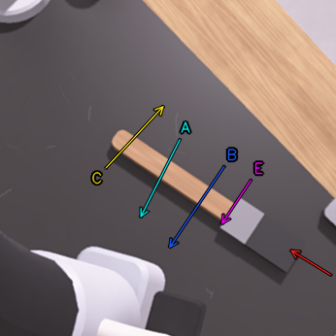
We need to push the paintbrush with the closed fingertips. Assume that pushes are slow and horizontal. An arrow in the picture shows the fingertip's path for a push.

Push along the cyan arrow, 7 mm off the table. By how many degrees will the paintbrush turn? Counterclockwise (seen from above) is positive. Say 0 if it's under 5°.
34
